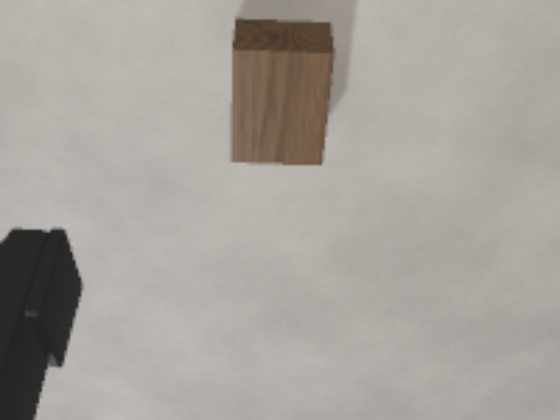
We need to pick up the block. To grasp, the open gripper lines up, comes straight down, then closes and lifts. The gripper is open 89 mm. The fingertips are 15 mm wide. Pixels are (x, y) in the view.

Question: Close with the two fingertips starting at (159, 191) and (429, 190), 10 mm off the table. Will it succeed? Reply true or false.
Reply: false
